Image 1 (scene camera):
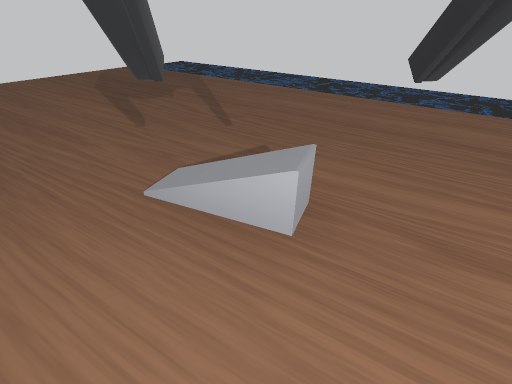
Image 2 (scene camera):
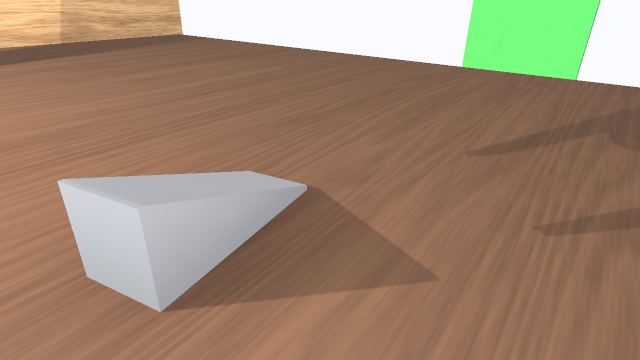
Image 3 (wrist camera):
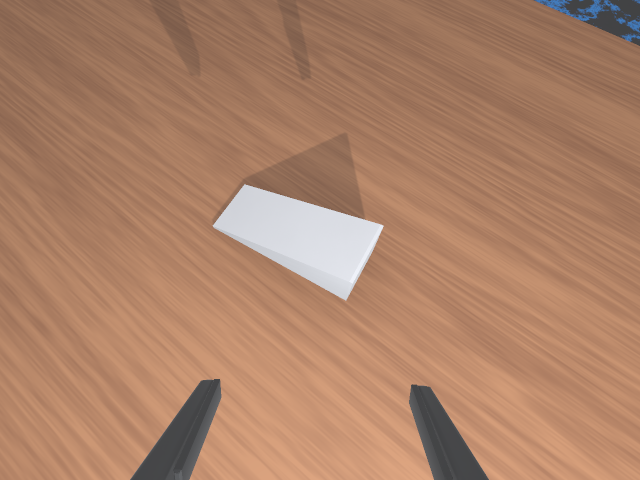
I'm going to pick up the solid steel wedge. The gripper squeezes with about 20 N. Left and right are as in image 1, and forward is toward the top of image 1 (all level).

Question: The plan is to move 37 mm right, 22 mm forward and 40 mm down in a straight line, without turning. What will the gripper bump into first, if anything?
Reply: Nothing
